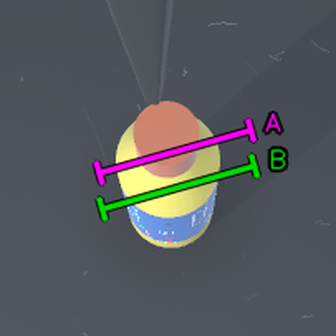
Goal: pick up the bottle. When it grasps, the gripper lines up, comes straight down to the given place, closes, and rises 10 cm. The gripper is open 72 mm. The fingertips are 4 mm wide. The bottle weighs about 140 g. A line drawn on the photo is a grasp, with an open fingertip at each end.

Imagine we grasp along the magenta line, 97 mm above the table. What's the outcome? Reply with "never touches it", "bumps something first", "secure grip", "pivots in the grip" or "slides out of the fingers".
secure grip
